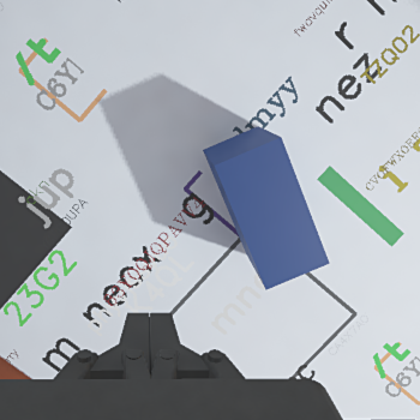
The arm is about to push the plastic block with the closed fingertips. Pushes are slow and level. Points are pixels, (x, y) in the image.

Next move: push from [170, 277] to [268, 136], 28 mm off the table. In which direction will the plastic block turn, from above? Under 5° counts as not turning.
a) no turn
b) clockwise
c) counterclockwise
b
